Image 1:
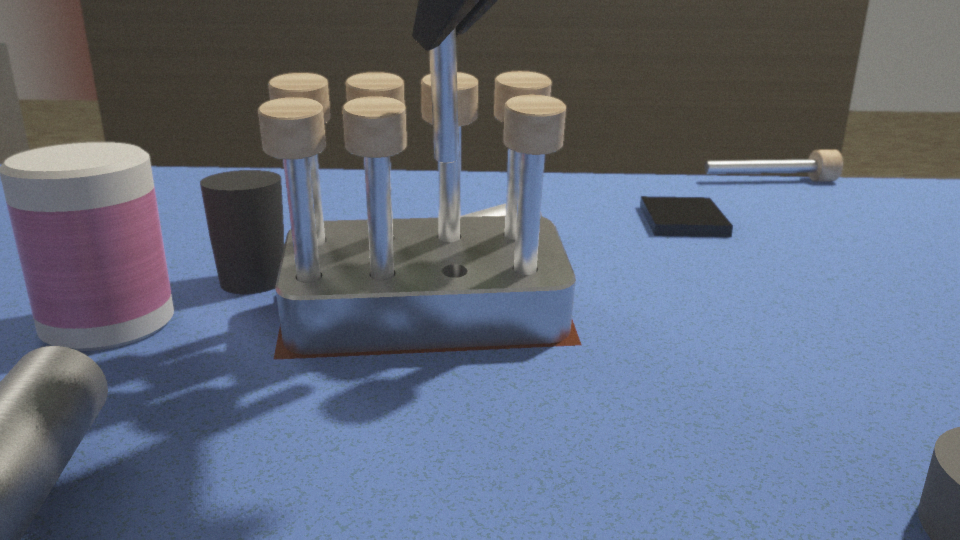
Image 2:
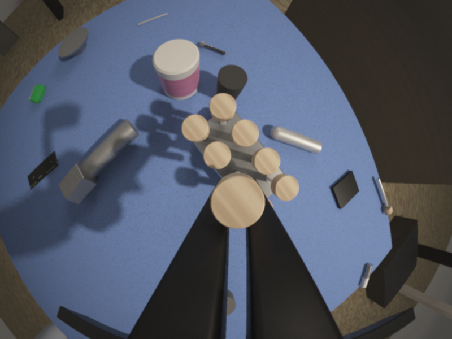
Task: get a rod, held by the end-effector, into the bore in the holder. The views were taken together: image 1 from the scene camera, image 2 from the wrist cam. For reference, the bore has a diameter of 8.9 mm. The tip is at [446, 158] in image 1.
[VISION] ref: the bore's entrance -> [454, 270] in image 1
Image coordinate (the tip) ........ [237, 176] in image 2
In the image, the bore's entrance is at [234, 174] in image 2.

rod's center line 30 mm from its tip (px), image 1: [443, 65]
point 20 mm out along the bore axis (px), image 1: [454, 219]
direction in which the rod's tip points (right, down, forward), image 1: [0.01, 0.82, 0.57]
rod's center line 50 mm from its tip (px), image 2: [237, 187]
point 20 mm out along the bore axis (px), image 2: [236, 176]
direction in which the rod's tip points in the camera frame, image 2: [0.07, -0.09, 0.99]
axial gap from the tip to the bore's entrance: 40.9 mm
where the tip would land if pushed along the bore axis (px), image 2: [234, 171]
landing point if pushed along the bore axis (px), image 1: [446, 269]

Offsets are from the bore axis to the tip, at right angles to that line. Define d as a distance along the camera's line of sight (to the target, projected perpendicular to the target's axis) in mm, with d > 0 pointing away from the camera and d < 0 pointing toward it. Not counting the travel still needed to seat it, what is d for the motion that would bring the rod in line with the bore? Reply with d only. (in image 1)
-1.2

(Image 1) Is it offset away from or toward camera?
Away

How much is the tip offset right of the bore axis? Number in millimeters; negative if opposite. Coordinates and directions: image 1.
-2.6

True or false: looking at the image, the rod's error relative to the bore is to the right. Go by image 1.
False

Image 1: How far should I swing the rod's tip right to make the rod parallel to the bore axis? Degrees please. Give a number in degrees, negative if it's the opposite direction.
-2

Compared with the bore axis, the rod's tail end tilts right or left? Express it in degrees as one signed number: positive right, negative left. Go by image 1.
-2

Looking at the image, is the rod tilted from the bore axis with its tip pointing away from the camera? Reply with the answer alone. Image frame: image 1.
yes
